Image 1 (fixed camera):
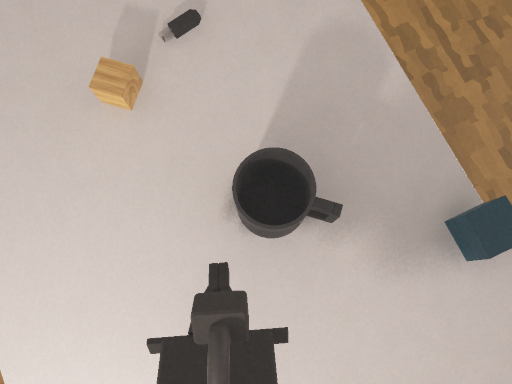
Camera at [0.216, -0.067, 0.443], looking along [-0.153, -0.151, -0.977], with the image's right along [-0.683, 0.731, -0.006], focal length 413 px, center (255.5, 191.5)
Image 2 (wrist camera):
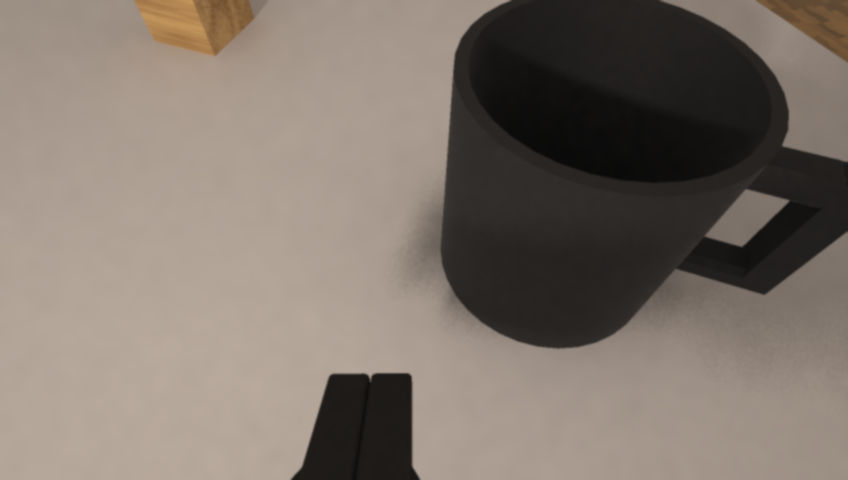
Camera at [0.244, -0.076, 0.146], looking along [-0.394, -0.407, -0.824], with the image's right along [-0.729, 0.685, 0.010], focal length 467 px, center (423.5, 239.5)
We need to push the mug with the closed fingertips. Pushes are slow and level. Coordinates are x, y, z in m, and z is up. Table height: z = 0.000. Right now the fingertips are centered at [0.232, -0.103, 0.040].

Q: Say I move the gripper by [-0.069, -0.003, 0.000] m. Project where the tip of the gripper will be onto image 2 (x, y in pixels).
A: [553, 227]

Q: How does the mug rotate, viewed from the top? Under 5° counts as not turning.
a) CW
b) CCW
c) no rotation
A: c

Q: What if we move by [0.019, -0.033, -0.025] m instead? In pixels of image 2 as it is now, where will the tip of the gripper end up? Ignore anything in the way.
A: [251, 389]

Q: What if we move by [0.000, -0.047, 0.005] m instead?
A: [252, 263]
